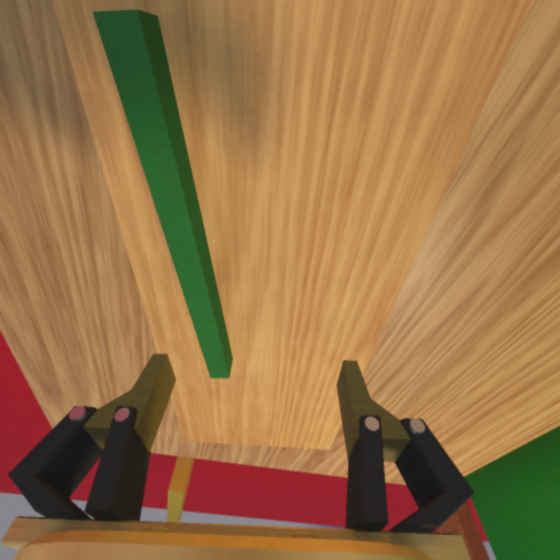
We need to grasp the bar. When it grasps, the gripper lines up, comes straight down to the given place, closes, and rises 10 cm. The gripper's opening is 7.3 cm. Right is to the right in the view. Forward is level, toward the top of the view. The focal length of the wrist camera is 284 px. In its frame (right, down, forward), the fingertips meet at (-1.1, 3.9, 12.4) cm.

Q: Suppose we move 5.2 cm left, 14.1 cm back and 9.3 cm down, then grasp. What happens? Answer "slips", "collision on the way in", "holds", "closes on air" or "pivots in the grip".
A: closes on air
